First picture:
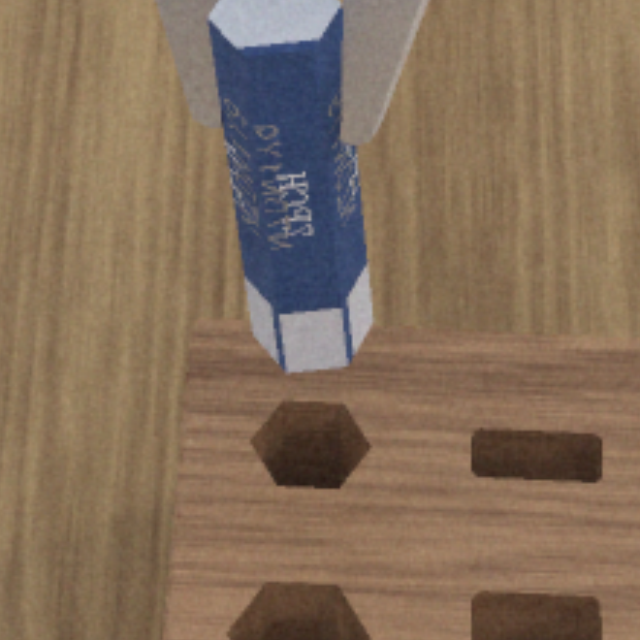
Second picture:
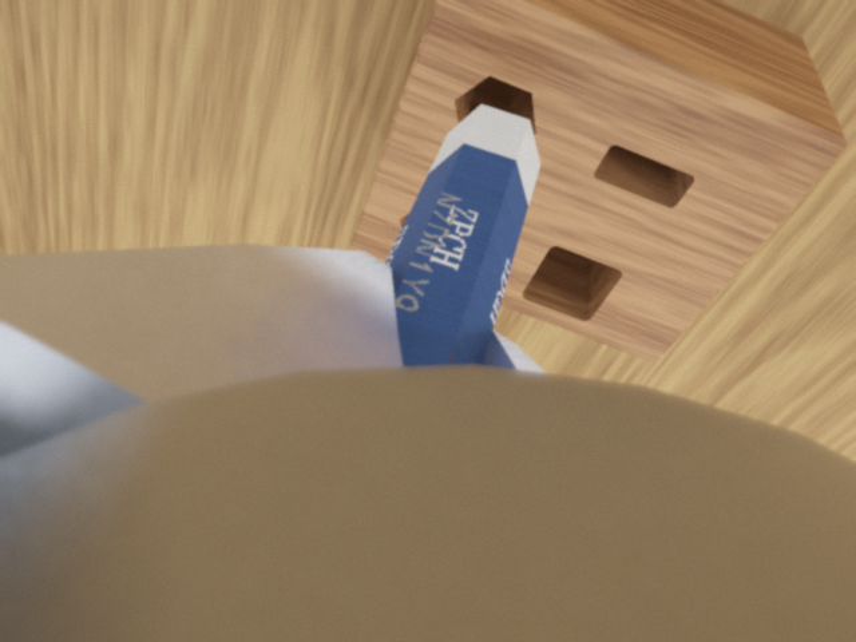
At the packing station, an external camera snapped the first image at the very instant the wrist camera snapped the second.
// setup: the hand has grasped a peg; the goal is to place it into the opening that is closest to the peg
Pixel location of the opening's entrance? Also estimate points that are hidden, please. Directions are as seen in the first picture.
(310, 444)
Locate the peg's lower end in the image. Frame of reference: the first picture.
(313, 328)
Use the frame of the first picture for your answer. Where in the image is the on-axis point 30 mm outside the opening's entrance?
(313, 351)
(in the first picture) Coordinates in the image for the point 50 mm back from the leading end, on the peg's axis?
(292, 160)
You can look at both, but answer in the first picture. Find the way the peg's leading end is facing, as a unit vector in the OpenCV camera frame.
[0.07, 0.67, 0.74]
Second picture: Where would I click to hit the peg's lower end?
(494, 149)
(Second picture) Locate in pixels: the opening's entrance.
(495, 117)
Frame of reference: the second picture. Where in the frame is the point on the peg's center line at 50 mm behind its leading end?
(444, 278)
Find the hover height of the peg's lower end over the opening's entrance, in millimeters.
27.8 mm
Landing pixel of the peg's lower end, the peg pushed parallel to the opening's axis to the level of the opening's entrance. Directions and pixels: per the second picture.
(504, 93)
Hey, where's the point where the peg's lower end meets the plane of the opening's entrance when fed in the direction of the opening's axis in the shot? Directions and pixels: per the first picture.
(310, 413)
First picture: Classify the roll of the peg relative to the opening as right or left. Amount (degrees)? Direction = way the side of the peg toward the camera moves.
Right, 7°
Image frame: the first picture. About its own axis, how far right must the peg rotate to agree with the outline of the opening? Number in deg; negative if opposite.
-7
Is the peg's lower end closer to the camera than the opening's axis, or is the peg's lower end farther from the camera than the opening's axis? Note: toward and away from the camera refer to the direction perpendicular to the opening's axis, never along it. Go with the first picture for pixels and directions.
Farther
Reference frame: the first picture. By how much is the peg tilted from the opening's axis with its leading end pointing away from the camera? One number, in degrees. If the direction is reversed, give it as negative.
0
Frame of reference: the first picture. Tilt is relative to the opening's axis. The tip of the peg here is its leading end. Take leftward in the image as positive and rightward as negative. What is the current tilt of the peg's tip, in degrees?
-5°
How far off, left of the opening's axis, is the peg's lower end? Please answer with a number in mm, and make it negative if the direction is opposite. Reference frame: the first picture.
0.2
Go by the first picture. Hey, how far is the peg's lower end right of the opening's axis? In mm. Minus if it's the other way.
-0.2
